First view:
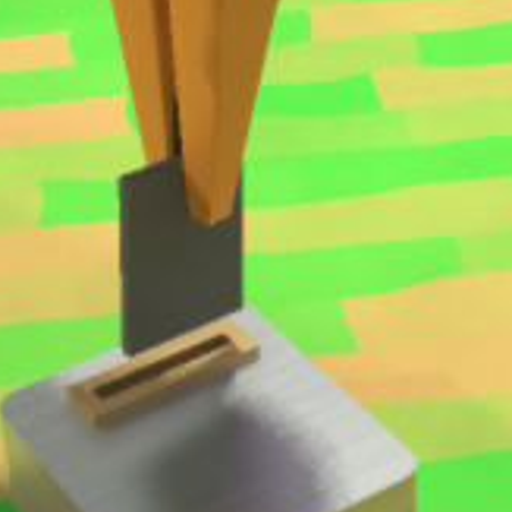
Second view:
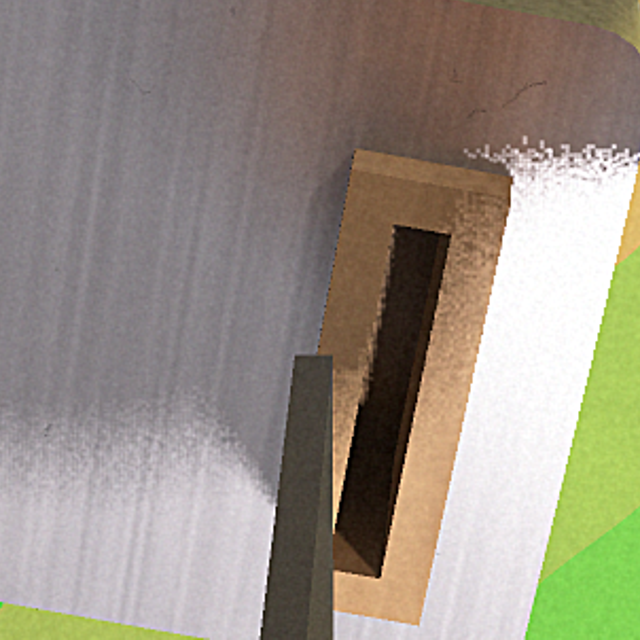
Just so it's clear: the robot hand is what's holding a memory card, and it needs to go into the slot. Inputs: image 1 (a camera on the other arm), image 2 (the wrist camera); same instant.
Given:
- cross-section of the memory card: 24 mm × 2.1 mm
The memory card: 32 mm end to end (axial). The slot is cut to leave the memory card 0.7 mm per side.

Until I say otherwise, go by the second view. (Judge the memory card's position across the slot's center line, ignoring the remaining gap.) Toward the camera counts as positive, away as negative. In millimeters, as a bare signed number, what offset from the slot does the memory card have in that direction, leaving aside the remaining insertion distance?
-2.5
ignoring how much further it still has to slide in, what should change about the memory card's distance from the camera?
make it closer
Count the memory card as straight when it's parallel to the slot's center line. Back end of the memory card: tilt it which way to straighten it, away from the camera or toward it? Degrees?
Toward the camera, 6°
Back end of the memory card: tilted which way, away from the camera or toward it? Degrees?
Away from the camera, 6°
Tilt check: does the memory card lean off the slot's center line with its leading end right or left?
Left
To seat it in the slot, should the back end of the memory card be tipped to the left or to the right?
left
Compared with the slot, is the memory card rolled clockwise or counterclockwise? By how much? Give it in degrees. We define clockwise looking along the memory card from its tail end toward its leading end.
Counterclockwise, 9 degrees
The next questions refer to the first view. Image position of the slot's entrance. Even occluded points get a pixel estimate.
(164, 365)
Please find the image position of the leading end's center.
(183, 331)
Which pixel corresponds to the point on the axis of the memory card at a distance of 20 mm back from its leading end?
(183, 223)
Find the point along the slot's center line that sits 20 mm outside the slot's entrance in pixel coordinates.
(155, 267)
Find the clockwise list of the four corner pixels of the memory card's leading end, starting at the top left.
(121, 354), (235, 305), (243, 309), (129, 359)
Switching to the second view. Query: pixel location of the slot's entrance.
(386, 407)
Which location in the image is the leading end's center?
(315, 516)
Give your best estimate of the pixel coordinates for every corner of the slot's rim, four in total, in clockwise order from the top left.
(393, 224), (451, 234), (380, 578), (326, 569)
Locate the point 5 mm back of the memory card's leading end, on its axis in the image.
(308, 584)
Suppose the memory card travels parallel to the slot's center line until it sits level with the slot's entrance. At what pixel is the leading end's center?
(329, 434)
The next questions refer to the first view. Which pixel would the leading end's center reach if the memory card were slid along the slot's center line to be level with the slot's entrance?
(187, 369)
